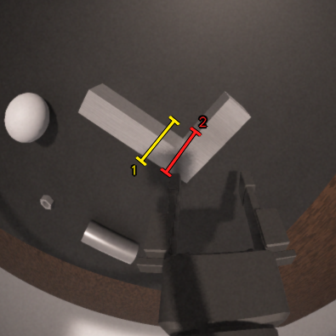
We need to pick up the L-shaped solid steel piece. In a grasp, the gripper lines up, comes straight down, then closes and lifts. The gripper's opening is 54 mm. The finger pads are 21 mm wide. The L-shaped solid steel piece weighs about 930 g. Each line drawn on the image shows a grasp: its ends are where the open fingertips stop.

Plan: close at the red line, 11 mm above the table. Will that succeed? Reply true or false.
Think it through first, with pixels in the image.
Open fingertips: (165, 172) and (195, 131)
Way in: a finger hits the L-shaped solid steel piece at (207, 145).
Answer: false
